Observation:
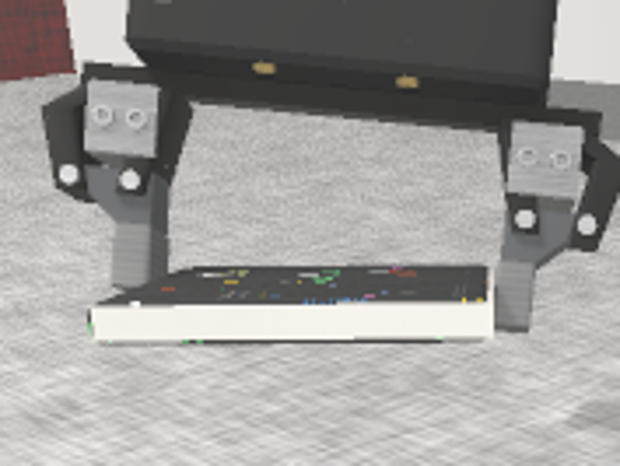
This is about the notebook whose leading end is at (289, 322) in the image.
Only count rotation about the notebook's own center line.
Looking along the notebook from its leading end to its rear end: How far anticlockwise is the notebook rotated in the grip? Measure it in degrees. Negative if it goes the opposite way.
6
